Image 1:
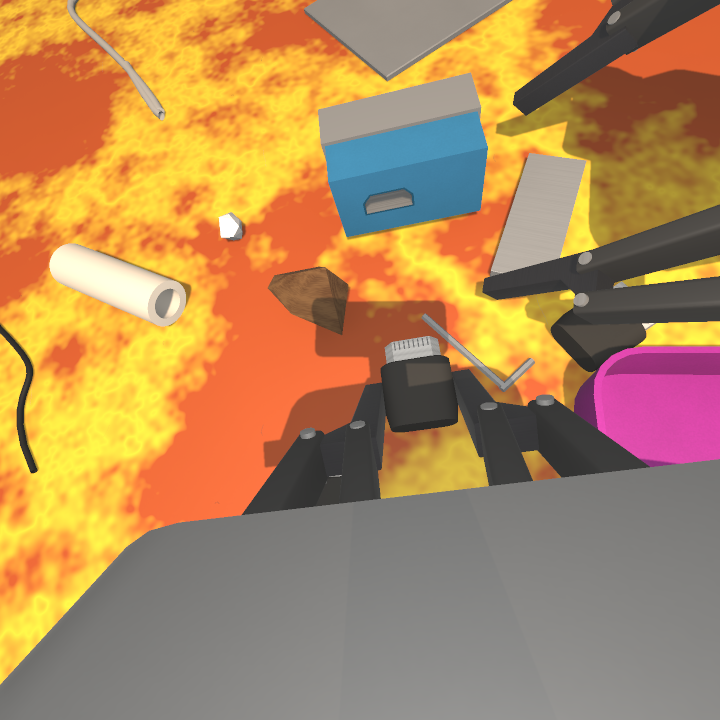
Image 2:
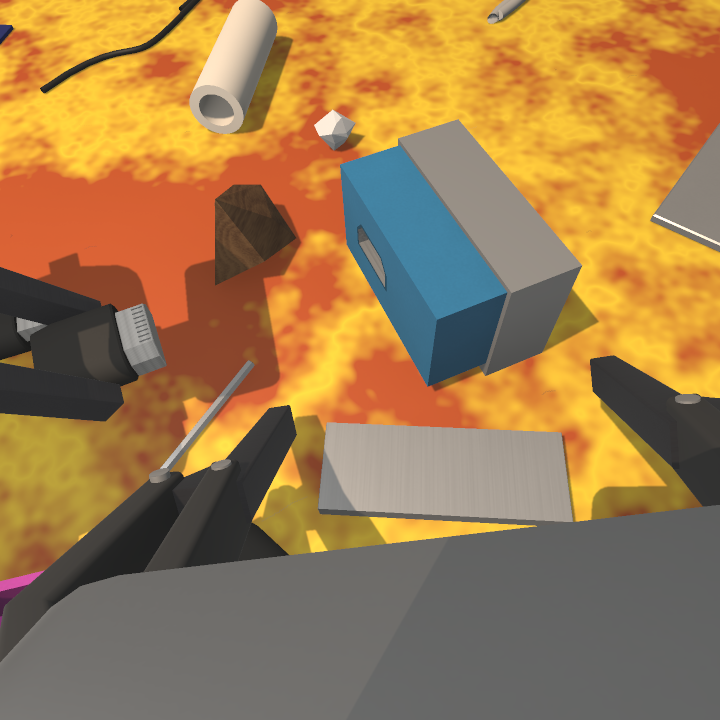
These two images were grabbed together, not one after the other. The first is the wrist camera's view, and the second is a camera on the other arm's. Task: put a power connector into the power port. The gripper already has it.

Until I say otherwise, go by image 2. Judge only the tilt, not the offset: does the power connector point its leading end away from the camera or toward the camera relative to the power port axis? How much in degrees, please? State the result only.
0.0 degrees
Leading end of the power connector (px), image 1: [411, 343]
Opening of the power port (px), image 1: [388, 201]
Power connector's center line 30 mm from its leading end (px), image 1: [422, 415]
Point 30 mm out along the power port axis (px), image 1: [396, 253]
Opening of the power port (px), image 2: [371, 253]
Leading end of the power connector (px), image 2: [153, 330]
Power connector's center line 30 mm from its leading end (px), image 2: [57, 365]
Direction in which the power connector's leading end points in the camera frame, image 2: [0.92, -0.36, 0.17]
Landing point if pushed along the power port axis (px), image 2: [371, 253]
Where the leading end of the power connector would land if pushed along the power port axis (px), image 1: [388, 200]
